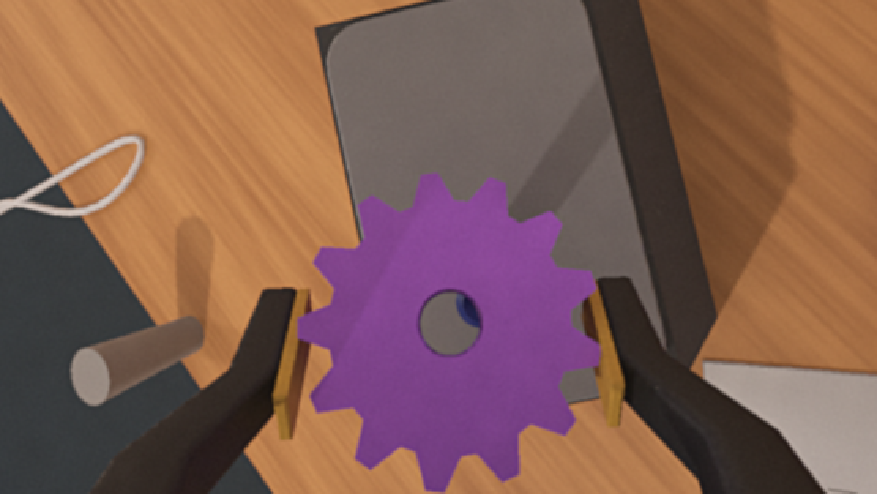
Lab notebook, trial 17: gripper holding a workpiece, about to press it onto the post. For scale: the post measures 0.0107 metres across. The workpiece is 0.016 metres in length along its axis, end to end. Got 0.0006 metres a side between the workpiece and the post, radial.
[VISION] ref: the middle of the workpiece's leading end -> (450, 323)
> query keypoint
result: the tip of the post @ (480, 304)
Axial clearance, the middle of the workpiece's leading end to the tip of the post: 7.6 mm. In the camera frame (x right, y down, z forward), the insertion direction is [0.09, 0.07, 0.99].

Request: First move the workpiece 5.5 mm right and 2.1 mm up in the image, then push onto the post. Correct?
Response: No. Swing the workpiece's rear end 7° left and 14° down in the image, pivoting on its leading end. Then make that move, and push it straight on.
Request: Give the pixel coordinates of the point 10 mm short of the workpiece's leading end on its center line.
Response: (450, 322)
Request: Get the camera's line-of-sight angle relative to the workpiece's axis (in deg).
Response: 0
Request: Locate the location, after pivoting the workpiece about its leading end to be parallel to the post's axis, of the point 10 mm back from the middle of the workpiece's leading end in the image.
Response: (443, 336)
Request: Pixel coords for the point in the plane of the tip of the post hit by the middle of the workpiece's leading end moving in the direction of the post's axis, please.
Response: (454, 313)
